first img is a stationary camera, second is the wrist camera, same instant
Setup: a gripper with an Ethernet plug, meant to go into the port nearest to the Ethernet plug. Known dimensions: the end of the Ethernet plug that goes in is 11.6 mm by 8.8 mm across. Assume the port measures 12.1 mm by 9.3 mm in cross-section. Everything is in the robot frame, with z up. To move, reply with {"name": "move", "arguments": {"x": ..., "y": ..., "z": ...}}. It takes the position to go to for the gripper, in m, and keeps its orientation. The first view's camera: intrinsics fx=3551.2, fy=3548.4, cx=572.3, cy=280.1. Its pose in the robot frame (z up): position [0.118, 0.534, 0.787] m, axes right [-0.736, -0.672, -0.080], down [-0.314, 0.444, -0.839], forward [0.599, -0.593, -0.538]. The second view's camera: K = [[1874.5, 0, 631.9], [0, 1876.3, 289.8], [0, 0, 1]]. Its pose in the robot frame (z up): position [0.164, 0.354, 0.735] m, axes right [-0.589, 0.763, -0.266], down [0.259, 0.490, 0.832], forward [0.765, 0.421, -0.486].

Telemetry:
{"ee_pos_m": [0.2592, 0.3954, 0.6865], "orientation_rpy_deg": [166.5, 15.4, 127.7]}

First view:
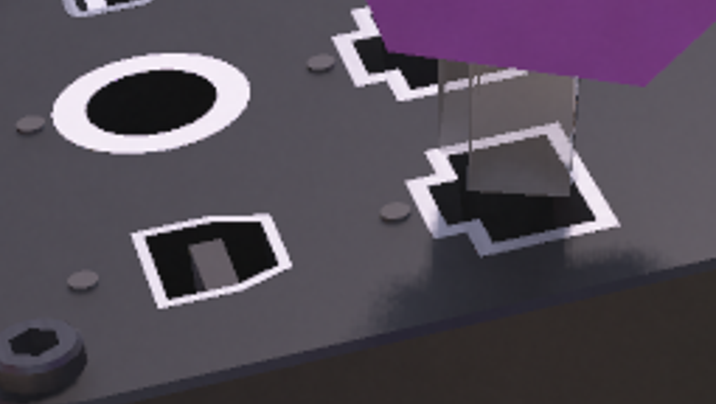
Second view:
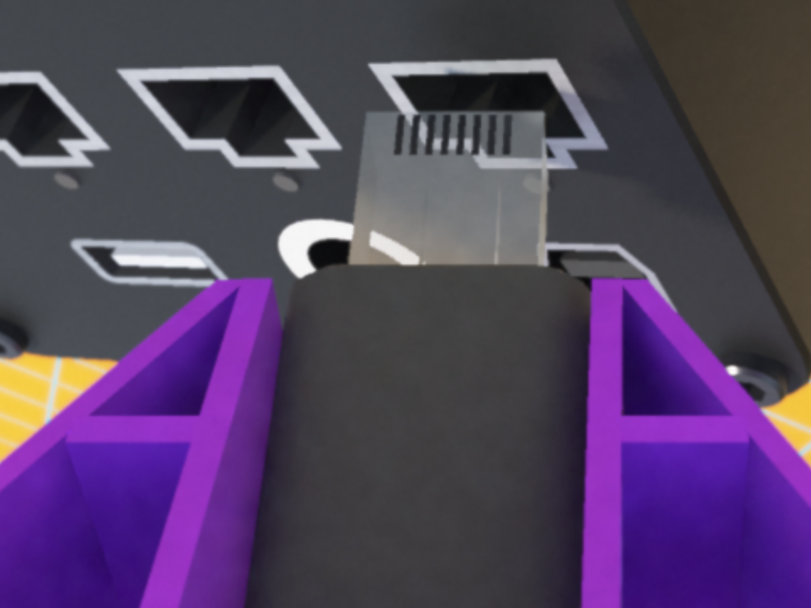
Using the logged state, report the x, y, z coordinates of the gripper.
[0.2592, 0.3954, 0.6865]
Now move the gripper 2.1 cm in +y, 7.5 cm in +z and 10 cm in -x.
{"name": "move", "arguments": {"x": 0.1592, "y": 0.4164, "z": 0.7615}}
